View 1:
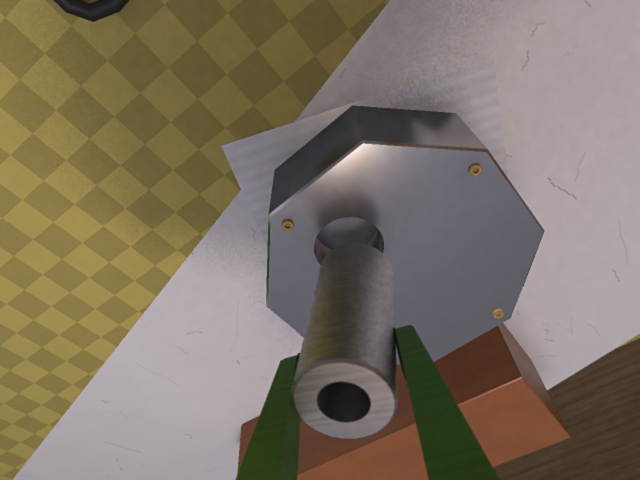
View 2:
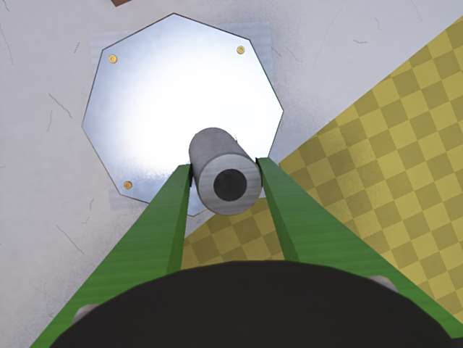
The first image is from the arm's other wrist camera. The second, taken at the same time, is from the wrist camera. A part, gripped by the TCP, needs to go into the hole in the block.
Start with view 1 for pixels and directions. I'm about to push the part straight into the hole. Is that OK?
Not yet. Swing the part's back end 7 degrees to the right and 7 degrees away from the viewer, pivoting on its tip. Move the part 1 mm to the left and 1 mm away from the viewer. Then guide it straight in.
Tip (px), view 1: (355, 275)
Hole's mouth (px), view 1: (349, 247)
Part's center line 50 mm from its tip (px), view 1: (346, 376)
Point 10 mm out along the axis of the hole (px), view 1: (351, 262)
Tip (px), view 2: (212, 151)
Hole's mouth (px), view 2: (214, 147)
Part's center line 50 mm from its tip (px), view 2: (226, 178)
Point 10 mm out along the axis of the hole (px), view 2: (214, 148)
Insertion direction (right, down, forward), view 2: [-0.06, -0.15, 0.99]
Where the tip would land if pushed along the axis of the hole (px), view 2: (212, 148)
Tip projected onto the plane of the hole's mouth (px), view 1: (351, 246)

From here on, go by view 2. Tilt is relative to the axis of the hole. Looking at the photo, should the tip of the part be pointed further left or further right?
It should be pointed further right.

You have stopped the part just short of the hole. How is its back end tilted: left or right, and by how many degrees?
Right, 7°
